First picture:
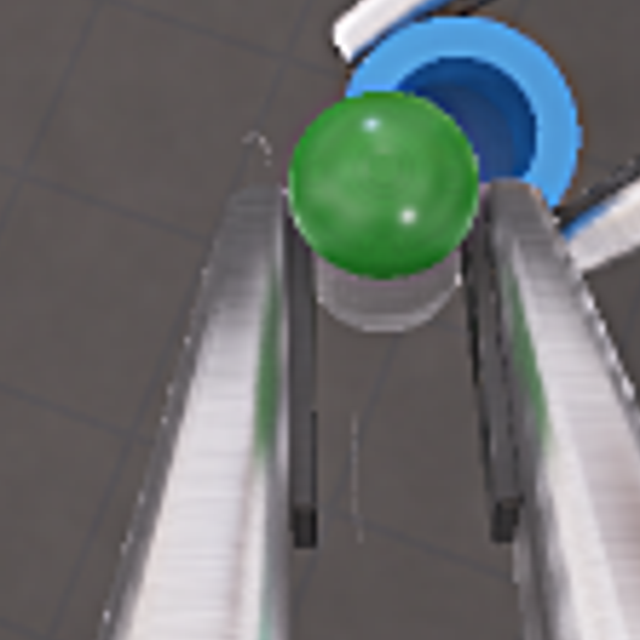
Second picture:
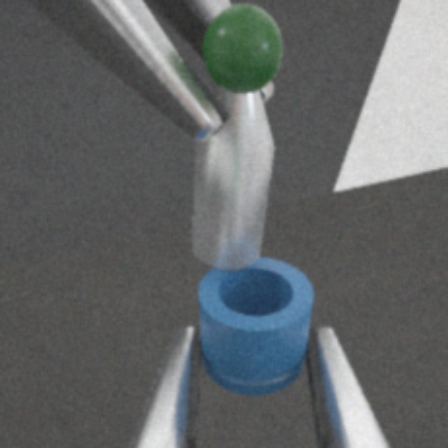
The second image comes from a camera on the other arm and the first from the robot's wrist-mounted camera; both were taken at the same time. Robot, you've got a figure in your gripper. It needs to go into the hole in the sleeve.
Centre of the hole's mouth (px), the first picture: (459, 133)
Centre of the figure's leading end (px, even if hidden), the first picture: (383, 255)
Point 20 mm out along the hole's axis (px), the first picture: (483, 101)
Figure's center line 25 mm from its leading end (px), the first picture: (383, 223)
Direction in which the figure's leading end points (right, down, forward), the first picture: [0.02, 0.13, 0.99]
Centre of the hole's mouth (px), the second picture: (255, 291)
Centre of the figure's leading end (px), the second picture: (226, 251)
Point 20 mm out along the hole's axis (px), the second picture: (258, 217)
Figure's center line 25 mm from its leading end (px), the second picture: (234, 156)
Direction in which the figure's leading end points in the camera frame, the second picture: [-0.08, 0.74, 0.67]
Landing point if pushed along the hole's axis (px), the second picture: (226, 254)
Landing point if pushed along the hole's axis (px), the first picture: (382, 256)
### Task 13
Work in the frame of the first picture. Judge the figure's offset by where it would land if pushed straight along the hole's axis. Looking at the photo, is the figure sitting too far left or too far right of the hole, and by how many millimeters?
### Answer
Too far left, 9 mm
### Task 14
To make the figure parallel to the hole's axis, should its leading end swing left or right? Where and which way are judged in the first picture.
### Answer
Left
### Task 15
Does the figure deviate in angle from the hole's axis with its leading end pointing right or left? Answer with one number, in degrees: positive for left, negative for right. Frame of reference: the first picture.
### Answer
-4.2
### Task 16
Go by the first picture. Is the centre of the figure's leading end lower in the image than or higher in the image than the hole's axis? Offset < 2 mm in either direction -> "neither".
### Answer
Lower
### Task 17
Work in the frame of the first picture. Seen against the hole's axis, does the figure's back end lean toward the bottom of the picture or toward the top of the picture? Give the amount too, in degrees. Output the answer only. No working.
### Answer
2.5 deg up
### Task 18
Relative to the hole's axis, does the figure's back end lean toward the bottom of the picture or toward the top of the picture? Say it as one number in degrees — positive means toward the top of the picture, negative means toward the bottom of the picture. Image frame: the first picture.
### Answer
2.5
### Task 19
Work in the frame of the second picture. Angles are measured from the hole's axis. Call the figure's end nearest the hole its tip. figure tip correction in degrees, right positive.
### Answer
4.3
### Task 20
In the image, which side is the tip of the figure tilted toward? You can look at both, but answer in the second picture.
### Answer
Left
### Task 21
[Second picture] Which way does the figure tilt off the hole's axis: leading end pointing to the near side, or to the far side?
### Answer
Near side
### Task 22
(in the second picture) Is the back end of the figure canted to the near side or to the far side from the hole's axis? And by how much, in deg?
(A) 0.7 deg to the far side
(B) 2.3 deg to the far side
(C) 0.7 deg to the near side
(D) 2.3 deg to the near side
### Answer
B
